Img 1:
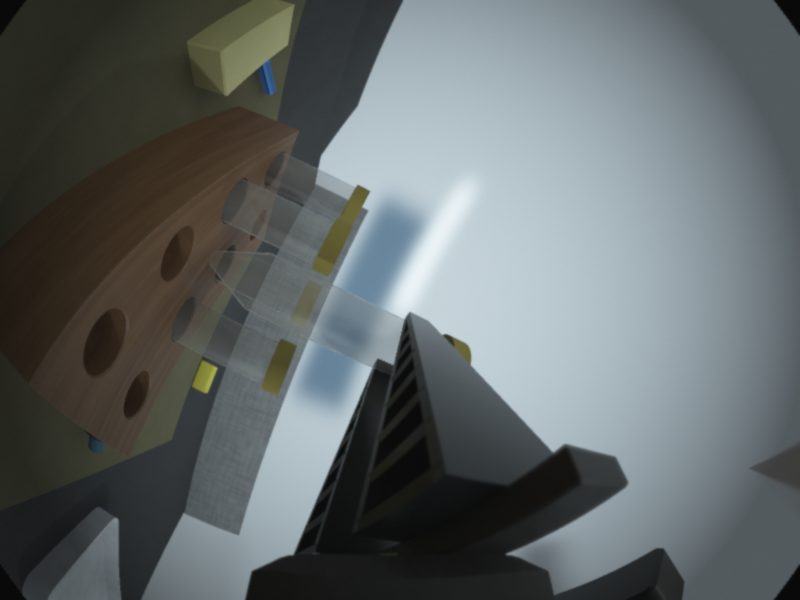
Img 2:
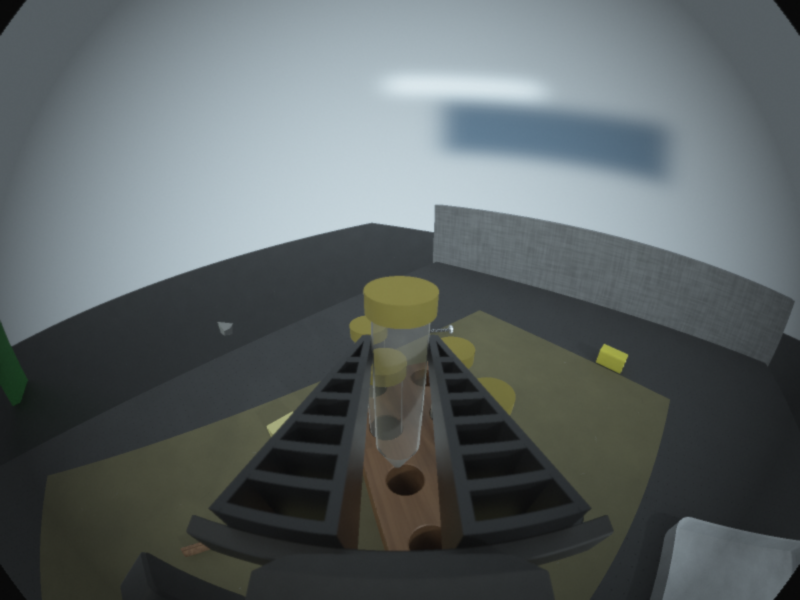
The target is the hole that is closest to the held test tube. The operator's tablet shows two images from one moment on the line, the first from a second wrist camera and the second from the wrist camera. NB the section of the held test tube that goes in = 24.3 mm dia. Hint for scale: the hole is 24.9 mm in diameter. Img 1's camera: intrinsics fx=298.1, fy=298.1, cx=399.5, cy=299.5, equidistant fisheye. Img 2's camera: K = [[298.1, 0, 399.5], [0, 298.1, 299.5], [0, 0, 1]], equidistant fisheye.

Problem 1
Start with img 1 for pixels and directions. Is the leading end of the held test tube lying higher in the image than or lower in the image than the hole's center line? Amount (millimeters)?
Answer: 5 mm higher
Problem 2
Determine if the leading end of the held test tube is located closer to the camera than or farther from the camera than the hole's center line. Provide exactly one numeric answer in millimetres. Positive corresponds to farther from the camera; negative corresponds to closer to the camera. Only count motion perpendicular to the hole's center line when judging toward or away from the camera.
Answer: -1
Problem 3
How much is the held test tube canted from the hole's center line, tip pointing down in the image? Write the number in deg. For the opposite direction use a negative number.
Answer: -0.9
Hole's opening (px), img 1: x=179, y=254
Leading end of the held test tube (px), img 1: x=213, y=257
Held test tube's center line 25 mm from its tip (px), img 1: x=264, y=284
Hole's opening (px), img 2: x=405, y=479
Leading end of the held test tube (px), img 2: x=397, y=463
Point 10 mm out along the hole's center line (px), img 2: x=405, y=471
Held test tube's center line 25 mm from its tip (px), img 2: x=397, y=439
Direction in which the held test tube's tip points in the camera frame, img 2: [-0.02, 0.91, 0.42]
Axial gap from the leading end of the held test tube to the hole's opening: 16 mm
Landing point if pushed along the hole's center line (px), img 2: x=397, y=476
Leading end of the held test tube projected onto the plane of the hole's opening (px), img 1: x=183, y=242
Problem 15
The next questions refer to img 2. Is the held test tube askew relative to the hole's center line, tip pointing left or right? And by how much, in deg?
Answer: 1.1 degrees left
